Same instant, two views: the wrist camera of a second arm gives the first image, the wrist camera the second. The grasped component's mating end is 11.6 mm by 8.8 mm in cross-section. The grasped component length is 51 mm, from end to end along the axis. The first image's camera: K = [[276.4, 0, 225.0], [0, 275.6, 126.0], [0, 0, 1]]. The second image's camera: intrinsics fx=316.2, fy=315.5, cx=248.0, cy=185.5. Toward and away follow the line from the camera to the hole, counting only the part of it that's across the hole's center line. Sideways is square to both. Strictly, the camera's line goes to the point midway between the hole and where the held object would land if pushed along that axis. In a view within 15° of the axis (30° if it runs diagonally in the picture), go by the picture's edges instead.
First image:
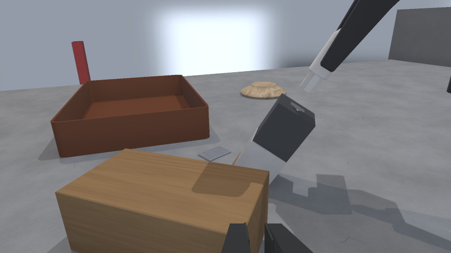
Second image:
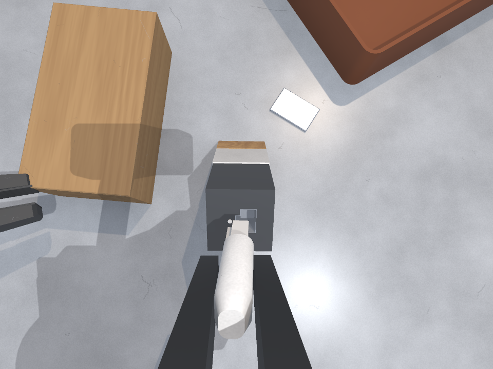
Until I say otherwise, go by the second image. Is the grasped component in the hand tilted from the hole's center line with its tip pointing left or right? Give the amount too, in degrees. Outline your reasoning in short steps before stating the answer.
Tip at x=240, y=232
50 mm back along its center line: x=231, y=321
If it were straight, that would be at x=239, y=322
The difference has a component of 7.5 px left
At about 3.59 px/mm, that's 7.5 / 3.59 = 2.1 mm
Its rear end leans asin(2.1 / 50) = 2° that way, so its tip points right
Answer: right, 2°
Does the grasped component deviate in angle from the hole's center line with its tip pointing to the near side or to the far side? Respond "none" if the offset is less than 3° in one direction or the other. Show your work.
If it were straight, the grasped component would be seen about 30° from end-on
It's seen about 30° from end-on
Its rear end leans 30 - 30 = 0°
Answer: none
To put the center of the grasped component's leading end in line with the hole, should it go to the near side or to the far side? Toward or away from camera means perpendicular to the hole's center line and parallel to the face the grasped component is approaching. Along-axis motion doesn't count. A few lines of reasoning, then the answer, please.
The second image: tip at x=240, y=232, hole at x=248, y=221
The first image: tip at x=305, y=90, hole at x=297, y=107
Let g be the gap along the axis, d the offset away from the second image's camera, and s the offset to the right in the second image
s ≈ -3.3 mm
In the second image it looks 4.6 mm out along the axis: 0.47 g + 0.88 d + 0.02 s = 4.6
In the first image it looks 14.5 mm out along the axis: 0.97 g + 0.04 d + 0.25 s = 14.5
Solving: g = 15.9 mm, d = -3.2 mm
Answer: far side
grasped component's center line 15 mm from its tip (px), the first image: x=317, y=74
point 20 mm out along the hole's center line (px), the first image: x=312, y=87
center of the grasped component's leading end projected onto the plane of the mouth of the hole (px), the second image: x=241, y=215
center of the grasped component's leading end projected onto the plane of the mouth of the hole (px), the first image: x=294, y=106
